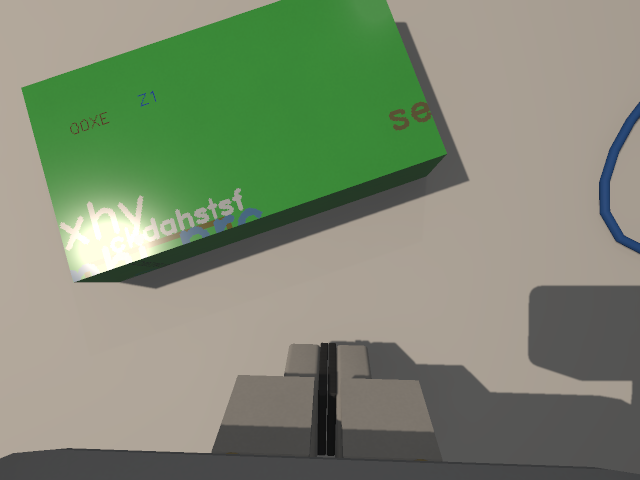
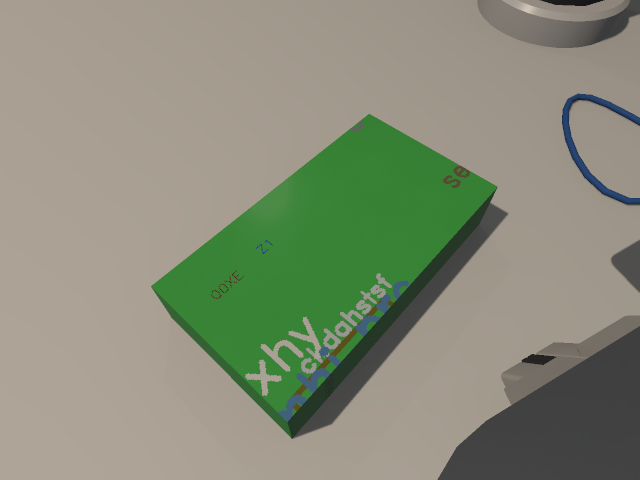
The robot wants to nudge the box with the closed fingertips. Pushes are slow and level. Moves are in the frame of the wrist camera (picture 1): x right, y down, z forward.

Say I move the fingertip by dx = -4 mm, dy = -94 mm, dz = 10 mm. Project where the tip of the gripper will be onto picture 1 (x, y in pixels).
(315, 86)

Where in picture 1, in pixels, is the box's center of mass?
(238, 135)

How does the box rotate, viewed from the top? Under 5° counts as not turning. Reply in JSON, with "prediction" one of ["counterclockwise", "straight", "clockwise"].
{"prediction": "counterclockwise"}

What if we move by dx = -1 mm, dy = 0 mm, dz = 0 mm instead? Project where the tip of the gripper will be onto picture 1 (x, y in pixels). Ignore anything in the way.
(325, 370)

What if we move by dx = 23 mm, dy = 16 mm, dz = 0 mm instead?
(399, 421)
